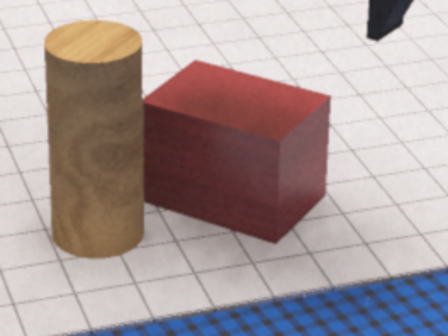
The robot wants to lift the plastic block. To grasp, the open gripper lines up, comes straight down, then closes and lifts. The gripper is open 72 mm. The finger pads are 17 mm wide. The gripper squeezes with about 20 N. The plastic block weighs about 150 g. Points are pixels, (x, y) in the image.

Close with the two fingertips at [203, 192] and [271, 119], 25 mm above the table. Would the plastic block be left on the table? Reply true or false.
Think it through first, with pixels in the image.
Way in: clear.
The fingers overlap it by 26 mm from their tips.
Width at the pads: 48 mm
Once gripped, the pads press on it head-on.
Weight: about 150 g
Center of mass: [234, 149], 3 mm horizontally from the middle of where it's gripped
The pads can hold that.
Answer: false
